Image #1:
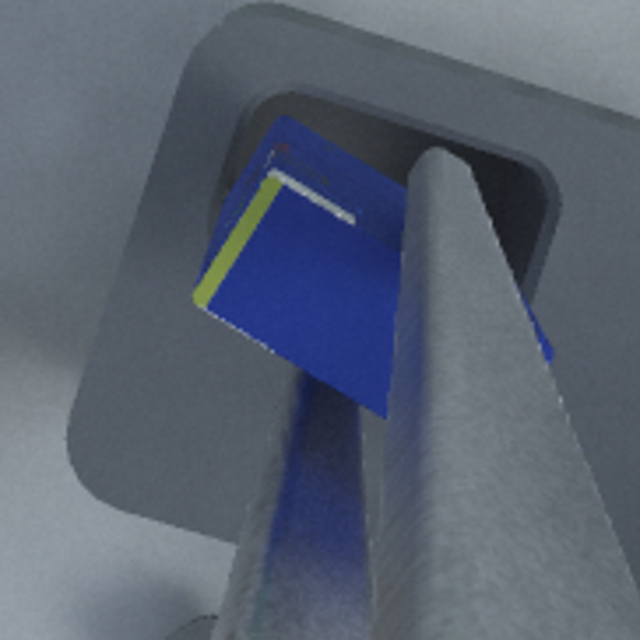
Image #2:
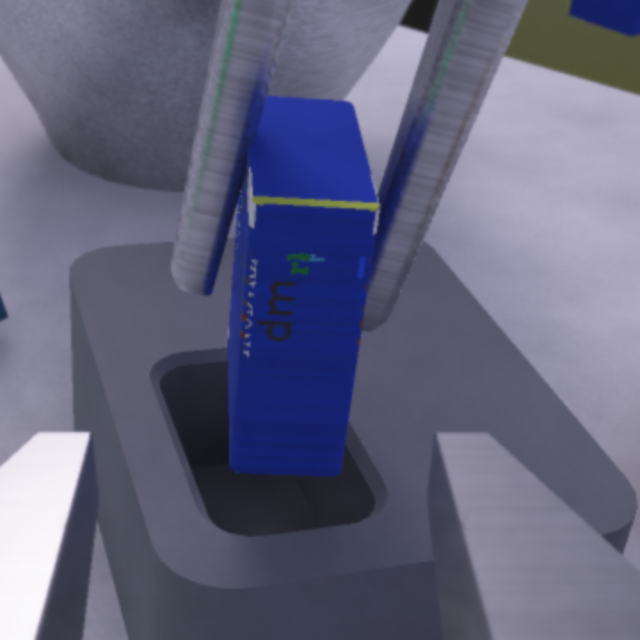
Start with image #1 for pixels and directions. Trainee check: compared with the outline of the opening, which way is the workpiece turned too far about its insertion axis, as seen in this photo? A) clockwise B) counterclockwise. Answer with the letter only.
A
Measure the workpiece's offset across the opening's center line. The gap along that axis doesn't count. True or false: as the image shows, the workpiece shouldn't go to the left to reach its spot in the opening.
True
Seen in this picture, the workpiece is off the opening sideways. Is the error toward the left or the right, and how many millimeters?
Toward the left, 3.3 mm
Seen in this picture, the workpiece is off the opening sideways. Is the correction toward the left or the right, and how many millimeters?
Toward the right, 3.3 mm
